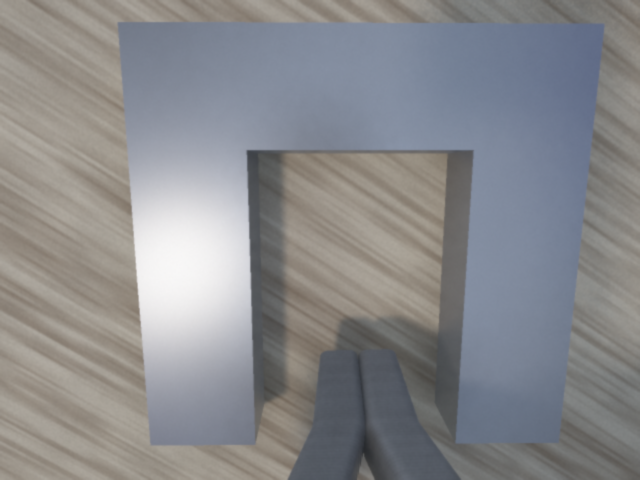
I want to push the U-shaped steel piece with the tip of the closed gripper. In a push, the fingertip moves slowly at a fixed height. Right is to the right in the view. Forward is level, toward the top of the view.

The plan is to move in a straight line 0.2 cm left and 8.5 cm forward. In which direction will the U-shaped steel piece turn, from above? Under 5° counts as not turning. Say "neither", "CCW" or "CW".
neither
